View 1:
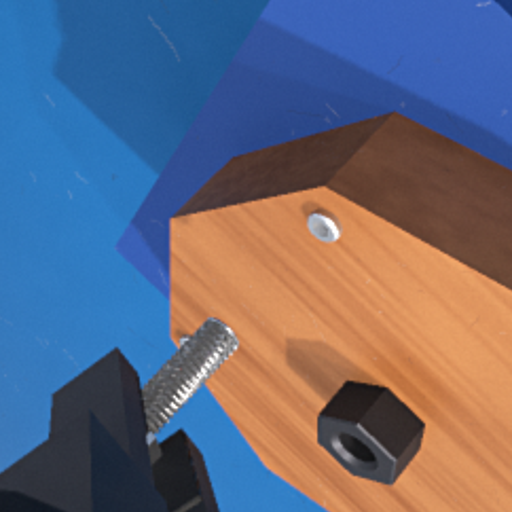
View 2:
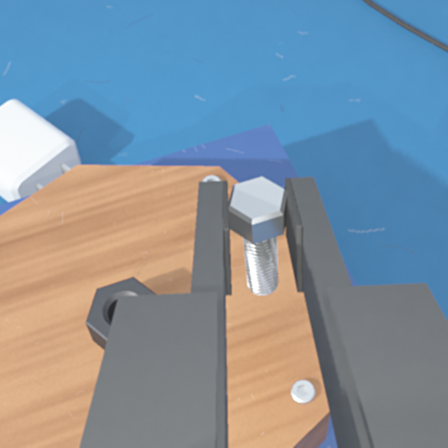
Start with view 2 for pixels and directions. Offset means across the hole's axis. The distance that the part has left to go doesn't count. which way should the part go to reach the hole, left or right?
left
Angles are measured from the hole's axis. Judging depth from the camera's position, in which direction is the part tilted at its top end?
Away from the camera's position
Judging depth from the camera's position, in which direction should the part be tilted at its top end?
Toward the camera's position
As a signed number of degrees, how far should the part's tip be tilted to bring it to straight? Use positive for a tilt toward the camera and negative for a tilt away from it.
-5°
